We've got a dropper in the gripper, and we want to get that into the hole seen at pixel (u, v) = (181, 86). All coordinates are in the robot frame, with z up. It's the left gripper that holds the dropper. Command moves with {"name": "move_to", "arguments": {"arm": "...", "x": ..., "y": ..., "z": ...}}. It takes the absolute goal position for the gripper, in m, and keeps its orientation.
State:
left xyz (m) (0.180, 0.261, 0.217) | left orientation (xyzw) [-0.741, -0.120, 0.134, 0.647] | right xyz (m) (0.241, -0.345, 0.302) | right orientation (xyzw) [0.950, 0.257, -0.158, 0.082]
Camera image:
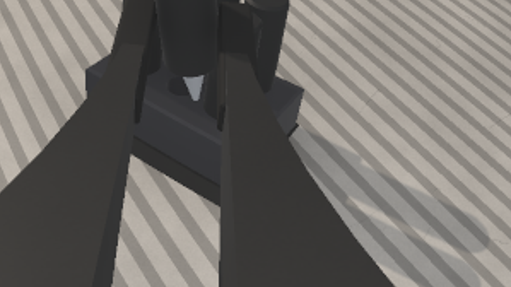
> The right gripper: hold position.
{"name": "move_to", "arguments": {"arm": "right", "x": 0.241, "y": -0.345, "z": 0.302}}
